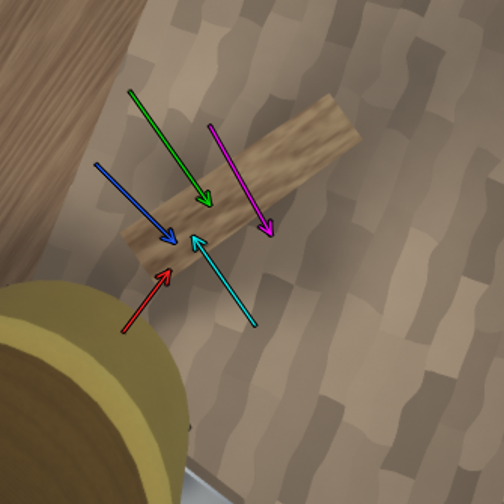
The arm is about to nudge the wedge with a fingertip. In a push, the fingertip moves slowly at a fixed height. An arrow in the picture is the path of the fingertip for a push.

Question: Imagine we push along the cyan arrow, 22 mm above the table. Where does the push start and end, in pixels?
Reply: From (255, 325) to (193, 236)

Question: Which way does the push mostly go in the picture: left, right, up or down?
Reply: up

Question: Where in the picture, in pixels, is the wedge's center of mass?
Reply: (221, 203)

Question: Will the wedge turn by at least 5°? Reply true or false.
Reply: true
